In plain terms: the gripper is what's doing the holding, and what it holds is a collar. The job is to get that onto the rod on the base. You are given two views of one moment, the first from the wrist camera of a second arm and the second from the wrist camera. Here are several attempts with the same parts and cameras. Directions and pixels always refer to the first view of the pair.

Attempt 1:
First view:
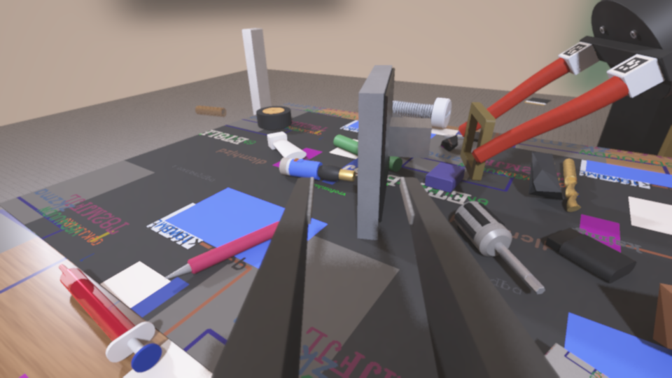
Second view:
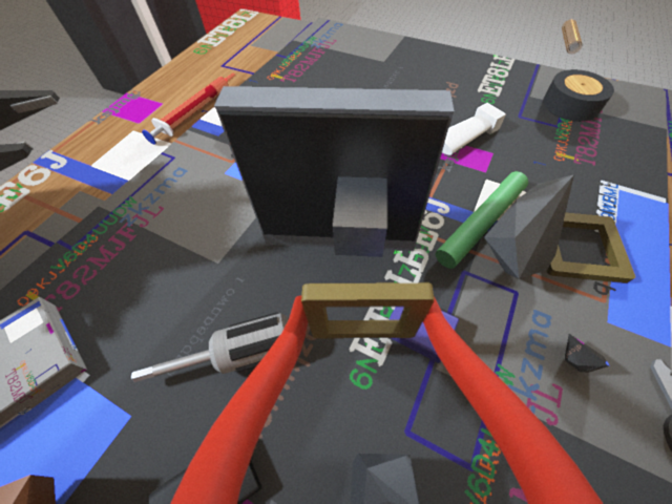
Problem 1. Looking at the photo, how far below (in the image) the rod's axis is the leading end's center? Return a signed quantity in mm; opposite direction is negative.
0

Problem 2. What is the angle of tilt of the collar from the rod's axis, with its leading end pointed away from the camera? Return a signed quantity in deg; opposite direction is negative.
-4.4

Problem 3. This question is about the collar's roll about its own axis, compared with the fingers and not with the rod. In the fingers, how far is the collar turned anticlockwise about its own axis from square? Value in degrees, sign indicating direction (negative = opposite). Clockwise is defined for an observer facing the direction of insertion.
0.0

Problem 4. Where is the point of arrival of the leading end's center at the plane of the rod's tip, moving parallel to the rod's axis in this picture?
(429, 138)

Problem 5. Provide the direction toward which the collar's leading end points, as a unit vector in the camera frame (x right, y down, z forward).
[-0.99, -0.08, 0.10]

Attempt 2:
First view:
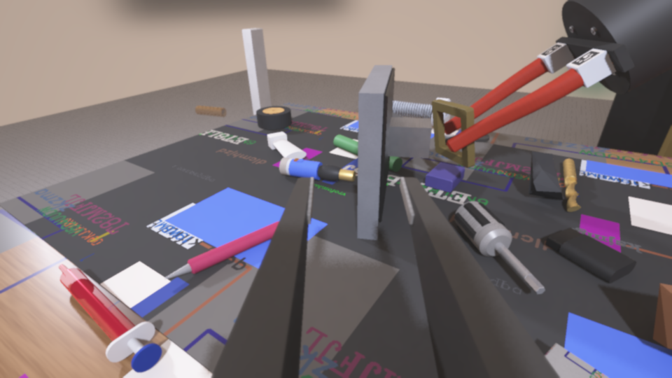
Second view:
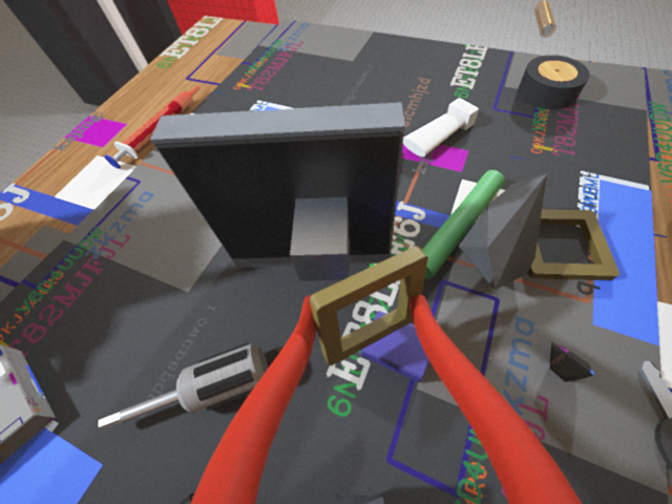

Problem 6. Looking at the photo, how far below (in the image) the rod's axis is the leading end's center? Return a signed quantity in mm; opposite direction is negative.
-4

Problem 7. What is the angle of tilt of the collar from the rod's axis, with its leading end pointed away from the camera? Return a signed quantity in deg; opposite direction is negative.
-25.1

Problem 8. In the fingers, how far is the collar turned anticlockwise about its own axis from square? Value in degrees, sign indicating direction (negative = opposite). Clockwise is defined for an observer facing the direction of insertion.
3.0

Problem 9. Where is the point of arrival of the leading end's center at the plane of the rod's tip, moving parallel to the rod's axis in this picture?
(428, 132)

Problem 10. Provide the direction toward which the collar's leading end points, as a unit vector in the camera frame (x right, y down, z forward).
[-0.93, 0.31, -0.18]

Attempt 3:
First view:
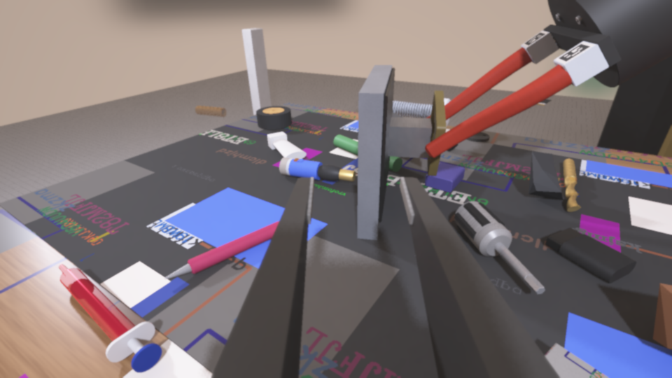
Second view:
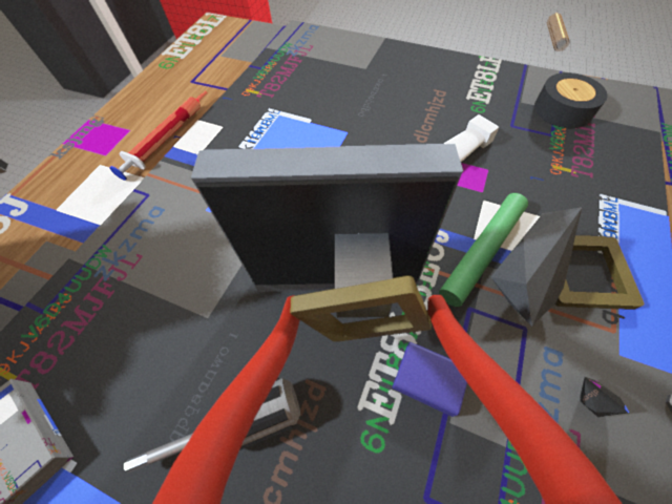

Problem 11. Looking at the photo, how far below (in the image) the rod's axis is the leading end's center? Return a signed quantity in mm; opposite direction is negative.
-3

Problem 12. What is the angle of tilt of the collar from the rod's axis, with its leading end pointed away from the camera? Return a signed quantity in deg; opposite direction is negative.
-1.3

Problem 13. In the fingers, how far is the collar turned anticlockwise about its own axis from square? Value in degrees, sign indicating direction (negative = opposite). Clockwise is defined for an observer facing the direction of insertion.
18.9

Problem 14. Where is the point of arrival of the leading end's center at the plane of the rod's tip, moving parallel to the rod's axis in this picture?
(429, 133)

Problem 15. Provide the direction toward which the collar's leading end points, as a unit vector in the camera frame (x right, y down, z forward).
[-0.98, -0.07, 0.16]

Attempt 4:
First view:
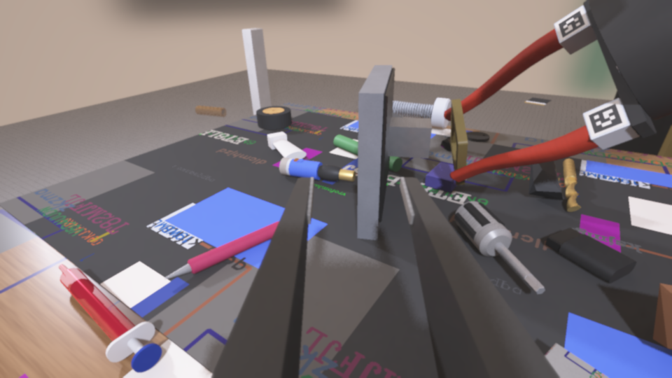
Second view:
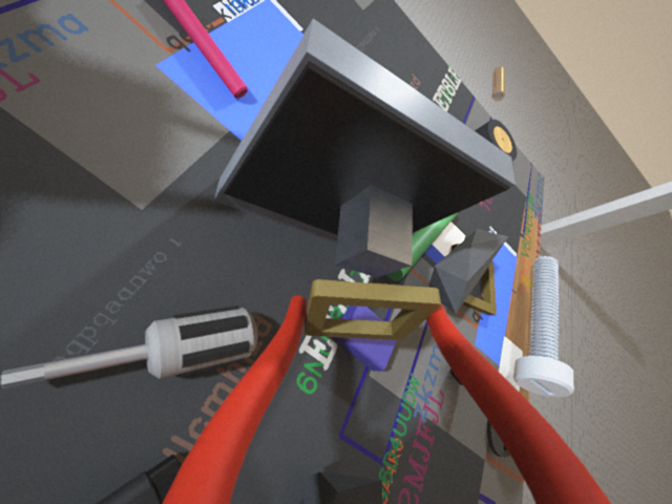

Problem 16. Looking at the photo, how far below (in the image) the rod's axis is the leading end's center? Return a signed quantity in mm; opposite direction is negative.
3

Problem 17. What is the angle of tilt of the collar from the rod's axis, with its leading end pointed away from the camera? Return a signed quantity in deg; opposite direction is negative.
3.1

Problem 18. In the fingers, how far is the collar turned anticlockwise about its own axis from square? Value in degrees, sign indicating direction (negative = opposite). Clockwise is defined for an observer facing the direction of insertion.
-10.5

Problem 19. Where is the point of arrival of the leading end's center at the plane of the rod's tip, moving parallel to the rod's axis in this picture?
(429, 142)

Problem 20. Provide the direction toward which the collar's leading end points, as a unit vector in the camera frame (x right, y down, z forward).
[-0.97, 0.06, 0.25]
